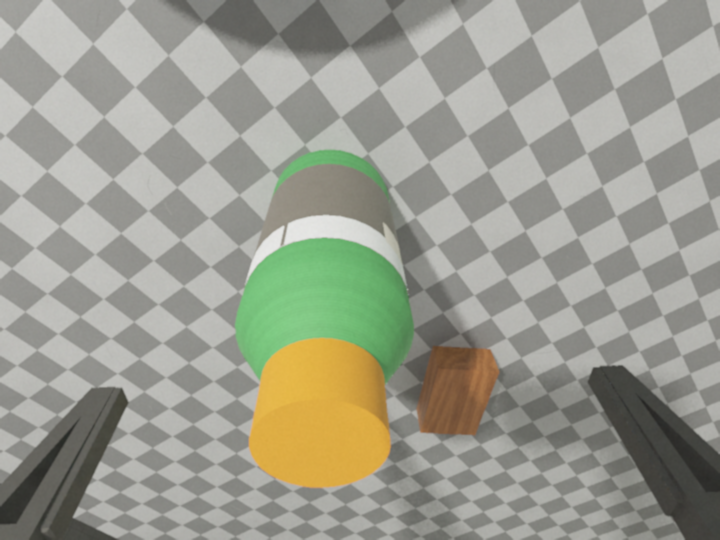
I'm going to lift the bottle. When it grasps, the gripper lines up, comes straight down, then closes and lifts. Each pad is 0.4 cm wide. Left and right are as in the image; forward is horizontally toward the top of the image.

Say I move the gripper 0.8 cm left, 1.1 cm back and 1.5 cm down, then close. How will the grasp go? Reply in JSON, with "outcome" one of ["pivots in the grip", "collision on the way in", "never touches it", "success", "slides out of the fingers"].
{"outcome": "success"}

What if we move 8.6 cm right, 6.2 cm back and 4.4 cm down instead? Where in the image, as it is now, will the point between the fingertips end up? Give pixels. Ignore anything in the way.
(596, 406)

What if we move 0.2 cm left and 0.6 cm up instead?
(350, 410)

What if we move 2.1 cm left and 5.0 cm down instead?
(279, 252)

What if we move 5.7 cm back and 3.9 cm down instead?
(355, 413)
